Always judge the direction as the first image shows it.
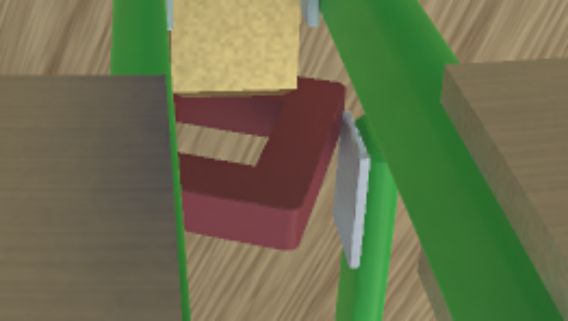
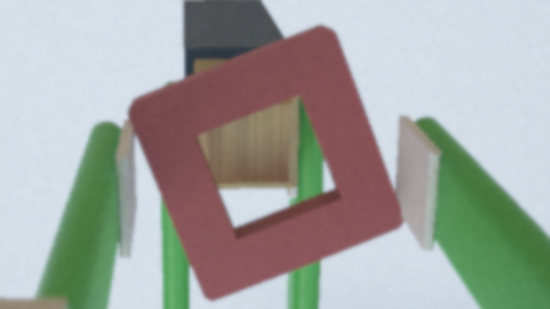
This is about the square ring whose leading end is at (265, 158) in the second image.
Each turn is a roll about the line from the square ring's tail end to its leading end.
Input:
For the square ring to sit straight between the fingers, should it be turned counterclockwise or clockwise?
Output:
Counterclockwise
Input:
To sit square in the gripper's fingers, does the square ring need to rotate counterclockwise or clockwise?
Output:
Counterclockwise
